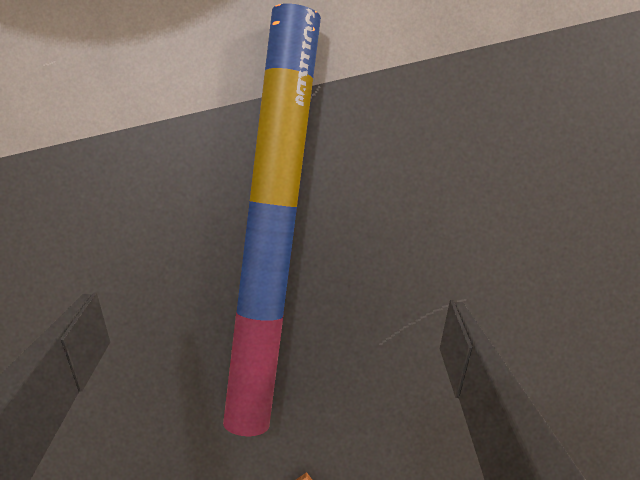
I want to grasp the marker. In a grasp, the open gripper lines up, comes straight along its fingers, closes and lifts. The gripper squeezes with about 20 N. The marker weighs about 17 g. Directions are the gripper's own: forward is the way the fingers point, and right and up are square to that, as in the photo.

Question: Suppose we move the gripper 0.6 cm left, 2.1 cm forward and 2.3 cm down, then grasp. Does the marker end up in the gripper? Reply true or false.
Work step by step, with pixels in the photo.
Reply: Open fingertips: (126, 331) and (401, 336)
Their height above the table: 1.2 cm
Way in: clear.
The fingers overlap it by 0.9 cm from their tips.
Width at the pads: 1.5 cm
Once gripped, the pads press on it about 10° from head-on.
Weight: about 17 g
Center of mass: (270, 228)
The pads can hold that.
Answer: true

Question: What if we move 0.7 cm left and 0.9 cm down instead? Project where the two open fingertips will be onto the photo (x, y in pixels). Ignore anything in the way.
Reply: (85, 342) and (413, 348)

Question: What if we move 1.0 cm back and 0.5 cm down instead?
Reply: (92, 356) and (450, 363)

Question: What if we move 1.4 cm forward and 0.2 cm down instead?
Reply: (124, 293) and (432, 300)

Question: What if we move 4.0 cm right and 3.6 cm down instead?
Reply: (256, 410) and (550, 415)

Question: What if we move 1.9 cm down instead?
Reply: (118, 369) and (433, 375)

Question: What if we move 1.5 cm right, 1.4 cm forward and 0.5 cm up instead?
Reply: (172, 273) and (486, 279)
